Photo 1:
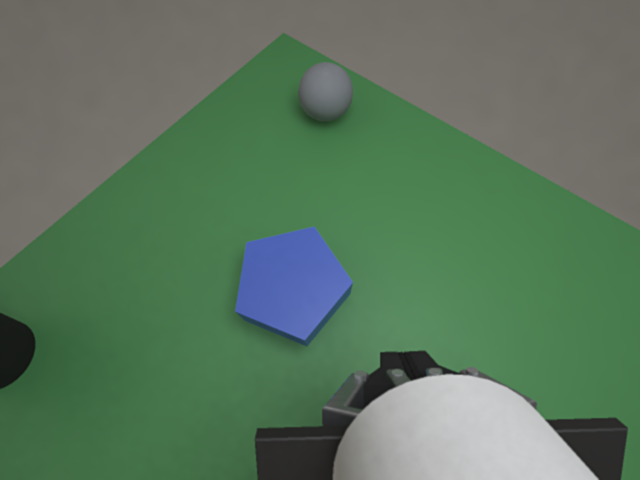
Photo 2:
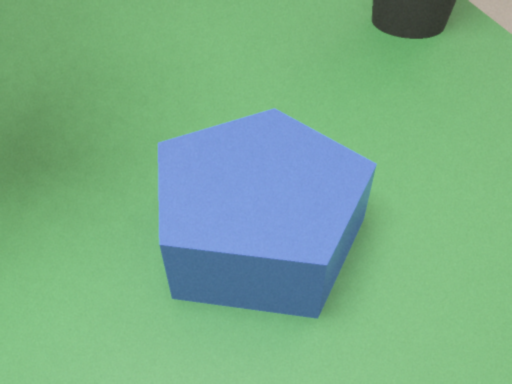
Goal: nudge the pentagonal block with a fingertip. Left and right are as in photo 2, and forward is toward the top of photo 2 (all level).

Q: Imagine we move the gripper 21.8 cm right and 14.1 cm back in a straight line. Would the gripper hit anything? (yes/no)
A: no
